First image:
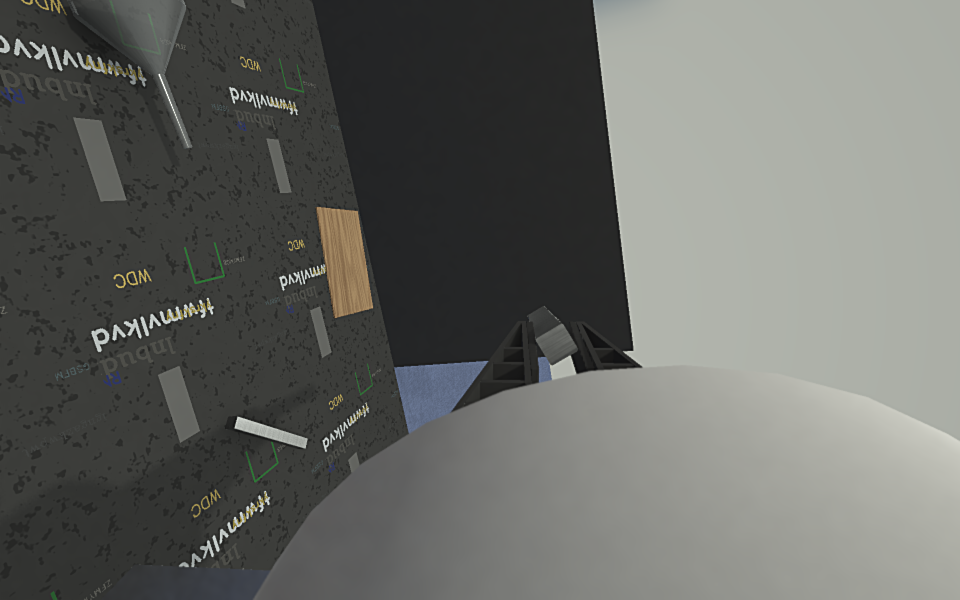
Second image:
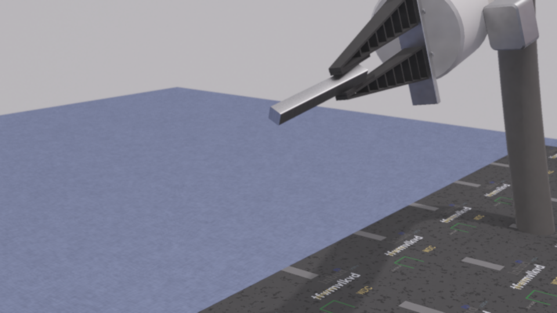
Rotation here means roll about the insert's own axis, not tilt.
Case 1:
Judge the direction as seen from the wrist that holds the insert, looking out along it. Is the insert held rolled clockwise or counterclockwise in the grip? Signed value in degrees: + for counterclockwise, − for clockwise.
31
